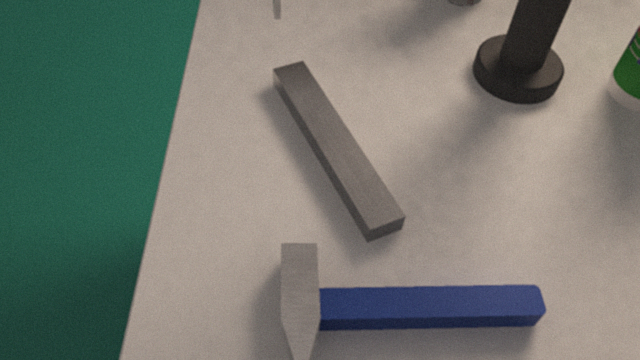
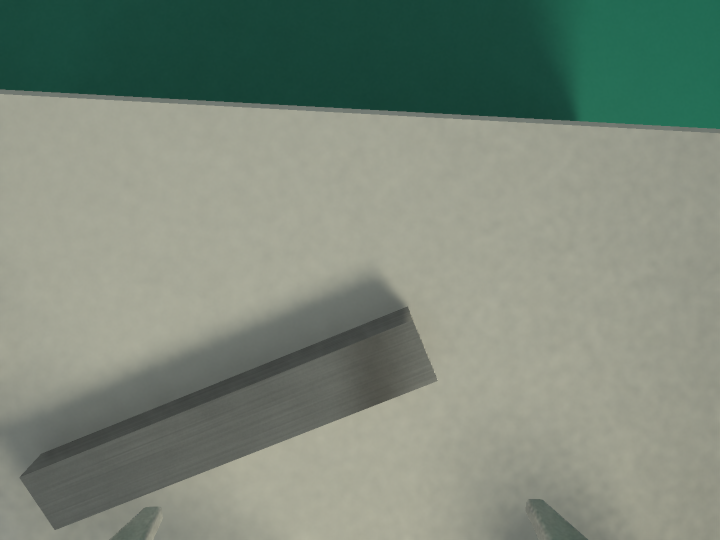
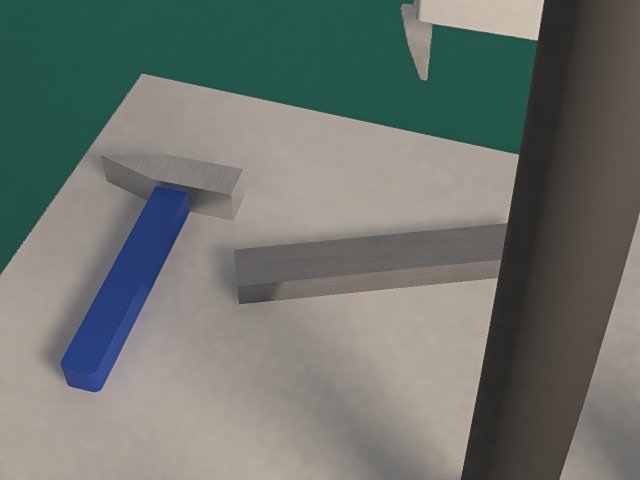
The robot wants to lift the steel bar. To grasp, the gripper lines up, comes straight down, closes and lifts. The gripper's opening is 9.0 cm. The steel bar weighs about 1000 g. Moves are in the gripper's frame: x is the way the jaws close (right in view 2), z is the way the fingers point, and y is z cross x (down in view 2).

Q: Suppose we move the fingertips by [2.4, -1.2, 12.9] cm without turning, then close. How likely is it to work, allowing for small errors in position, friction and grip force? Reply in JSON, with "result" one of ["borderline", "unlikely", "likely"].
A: {"result": "unlikely"}
